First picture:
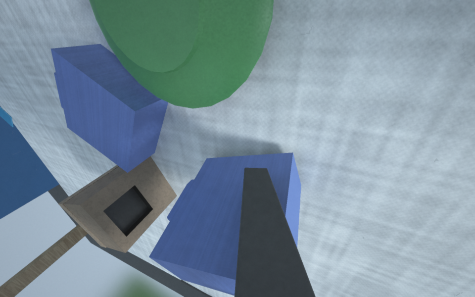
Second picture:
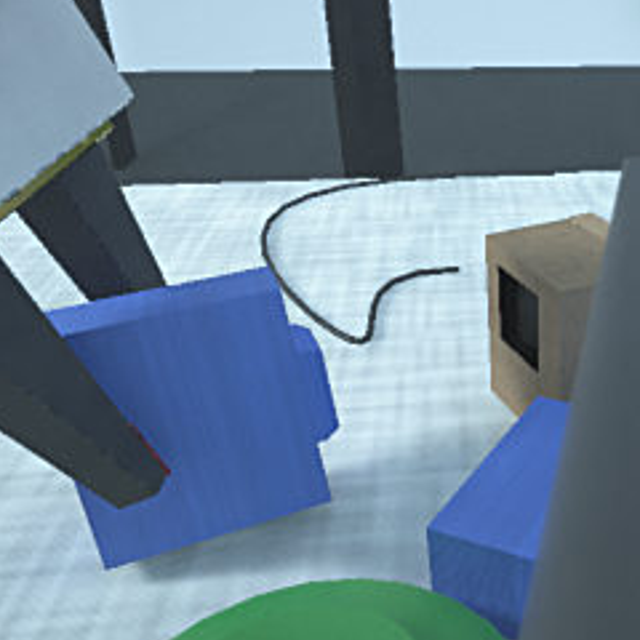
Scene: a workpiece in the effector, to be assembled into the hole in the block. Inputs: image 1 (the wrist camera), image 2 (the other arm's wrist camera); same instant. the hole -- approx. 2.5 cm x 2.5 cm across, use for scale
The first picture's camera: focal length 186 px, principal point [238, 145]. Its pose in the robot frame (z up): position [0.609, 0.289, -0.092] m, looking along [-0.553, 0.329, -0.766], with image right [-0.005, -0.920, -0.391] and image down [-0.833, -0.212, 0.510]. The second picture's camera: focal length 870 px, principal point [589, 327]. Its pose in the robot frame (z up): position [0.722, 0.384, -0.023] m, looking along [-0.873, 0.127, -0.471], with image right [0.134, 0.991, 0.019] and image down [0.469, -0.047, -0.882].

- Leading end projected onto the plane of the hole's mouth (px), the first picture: [133, 207]
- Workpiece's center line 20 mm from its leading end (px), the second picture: [244, 396]
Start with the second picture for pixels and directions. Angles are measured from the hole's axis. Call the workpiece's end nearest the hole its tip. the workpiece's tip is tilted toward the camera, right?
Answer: yes
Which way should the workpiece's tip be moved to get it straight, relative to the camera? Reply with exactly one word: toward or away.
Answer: away
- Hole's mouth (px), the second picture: [518, 318]
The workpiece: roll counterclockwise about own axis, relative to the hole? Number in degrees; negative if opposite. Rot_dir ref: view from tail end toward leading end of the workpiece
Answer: 10
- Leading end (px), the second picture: [324, 376]
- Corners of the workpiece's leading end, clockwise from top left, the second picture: [310, 328], [322, 351], [339, 426], [326, 398]
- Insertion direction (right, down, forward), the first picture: [-0.84, 0.14, 0.52]
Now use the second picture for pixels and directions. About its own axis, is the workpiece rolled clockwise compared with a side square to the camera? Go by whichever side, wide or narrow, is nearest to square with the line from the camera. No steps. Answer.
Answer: Yes
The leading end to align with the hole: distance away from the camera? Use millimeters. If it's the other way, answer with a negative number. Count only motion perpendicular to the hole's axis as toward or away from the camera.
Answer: -0.8
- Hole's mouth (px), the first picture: [130, 209]
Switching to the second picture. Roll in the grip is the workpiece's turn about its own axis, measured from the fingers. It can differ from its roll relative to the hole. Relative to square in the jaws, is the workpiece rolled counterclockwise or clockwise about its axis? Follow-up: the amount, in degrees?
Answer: Counterclockwise, 10°
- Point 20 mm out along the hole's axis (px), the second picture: [454, 335]
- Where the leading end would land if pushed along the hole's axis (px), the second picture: [518, 325]
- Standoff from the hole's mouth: 57.0 mm
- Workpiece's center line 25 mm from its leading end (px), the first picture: [224, 213]
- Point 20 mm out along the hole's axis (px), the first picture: [146, 211]
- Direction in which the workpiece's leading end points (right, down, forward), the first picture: [-0.89, 0.08, 0.44]
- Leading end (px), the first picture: [187, 210]
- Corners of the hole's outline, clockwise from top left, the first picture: [103, 211], [134, 184], [153, 209], [126, 236]
